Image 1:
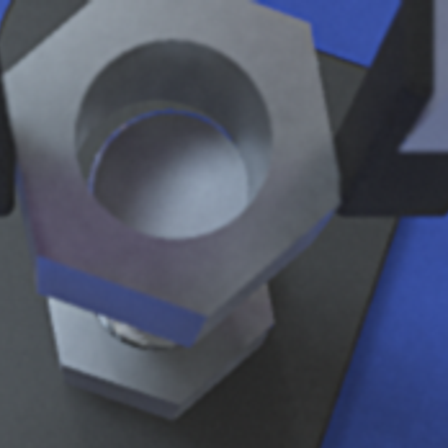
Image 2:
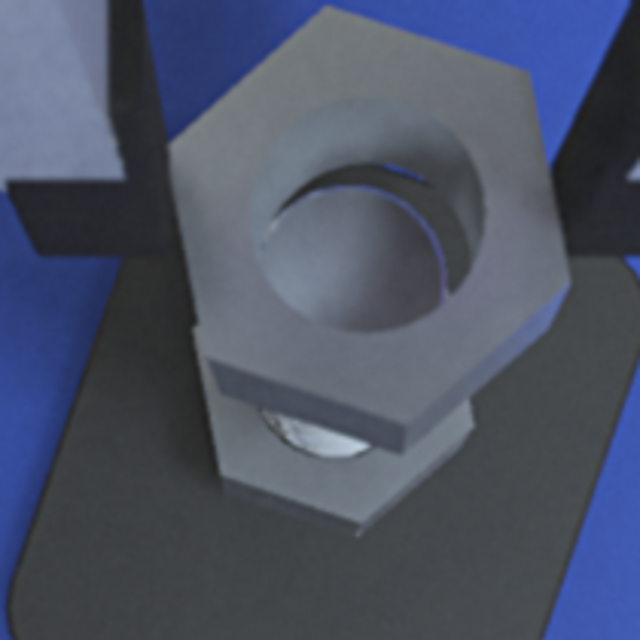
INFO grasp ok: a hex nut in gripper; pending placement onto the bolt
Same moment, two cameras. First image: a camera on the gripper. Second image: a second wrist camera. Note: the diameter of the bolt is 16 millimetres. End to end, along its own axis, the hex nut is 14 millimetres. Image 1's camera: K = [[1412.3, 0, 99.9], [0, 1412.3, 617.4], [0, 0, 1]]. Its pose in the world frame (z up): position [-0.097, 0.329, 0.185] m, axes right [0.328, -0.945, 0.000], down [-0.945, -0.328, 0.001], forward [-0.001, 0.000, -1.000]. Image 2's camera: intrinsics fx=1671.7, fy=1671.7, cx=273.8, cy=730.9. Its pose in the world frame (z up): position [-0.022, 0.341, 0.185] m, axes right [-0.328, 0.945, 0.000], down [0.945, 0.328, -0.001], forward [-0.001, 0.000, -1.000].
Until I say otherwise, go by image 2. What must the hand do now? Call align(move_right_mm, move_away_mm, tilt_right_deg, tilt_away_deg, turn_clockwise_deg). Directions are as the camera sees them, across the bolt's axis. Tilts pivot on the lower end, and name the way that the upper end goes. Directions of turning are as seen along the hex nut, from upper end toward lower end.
align(-1.0, -0.7, 3, 1, 0)
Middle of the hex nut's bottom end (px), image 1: (159, 189)
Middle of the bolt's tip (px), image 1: (170, 190)
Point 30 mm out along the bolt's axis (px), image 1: (191, 64)
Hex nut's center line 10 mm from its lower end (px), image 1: (169, 153)
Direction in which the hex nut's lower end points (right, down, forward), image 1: [-0.05, 0.00, 1.00]
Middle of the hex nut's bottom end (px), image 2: (365, 268)
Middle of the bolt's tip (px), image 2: (349, 281)
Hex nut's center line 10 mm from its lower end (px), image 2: (366, 230)
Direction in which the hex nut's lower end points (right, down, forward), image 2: [0.05, 0.00, 1.00]
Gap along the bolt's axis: 2 mm
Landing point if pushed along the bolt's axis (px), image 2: (364, 275)
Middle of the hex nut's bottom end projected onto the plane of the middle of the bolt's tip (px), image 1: (158, 195)
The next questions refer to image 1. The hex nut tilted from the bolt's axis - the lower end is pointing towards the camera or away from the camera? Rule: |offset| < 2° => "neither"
neither
